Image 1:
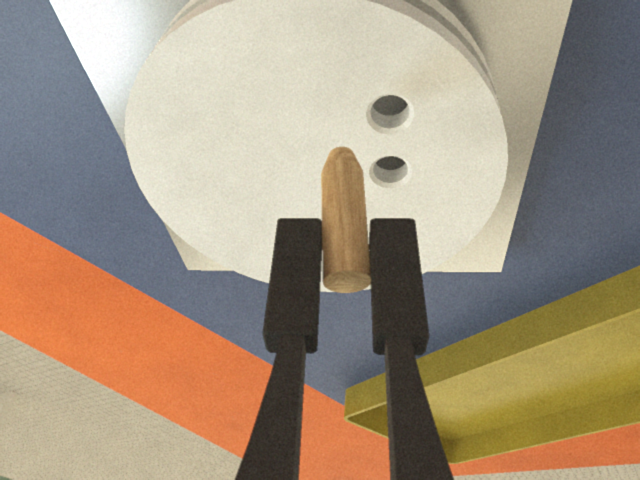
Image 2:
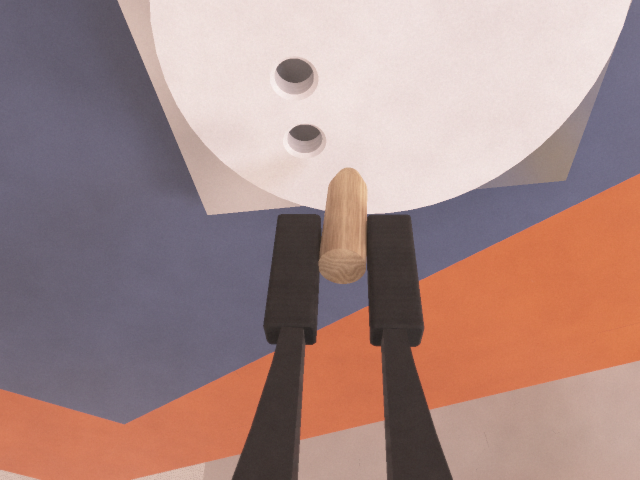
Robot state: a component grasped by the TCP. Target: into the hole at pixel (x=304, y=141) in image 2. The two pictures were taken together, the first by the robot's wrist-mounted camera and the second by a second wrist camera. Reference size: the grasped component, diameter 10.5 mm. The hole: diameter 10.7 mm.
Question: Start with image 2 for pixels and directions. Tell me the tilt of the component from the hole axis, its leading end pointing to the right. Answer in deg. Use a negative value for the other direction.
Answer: 5.7
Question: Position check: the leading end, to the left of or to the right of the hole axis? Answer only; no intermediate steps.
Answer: Right
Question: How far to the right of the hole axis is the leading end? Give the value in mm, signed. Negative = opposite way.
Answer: 12
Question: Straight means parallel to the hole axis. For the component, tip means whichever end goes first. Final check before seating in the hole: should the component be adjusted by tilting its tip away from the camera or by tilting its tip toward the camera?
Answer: It should be adjusted by tilting its tip 9.1° toward the camera.
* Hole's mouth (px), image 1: (389, 114)
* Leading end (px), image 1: (341, 155)
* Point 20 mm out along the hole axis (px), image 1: (389, 161)
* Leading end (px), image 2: (348, 177)
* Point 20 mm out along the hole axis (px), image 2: (304, 186)
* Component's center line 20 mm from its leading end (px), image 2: (345, 221)
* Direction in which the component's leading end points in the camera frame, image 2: [0.09, -0.64, 0.77]
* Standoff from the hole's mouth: 18 mm
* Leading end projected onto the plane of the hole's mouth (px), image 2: (344, 138)
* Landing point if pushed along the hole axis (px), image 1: (345, 114)
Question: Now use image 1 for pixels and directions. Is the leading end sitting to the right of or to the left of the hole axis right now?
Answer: Left
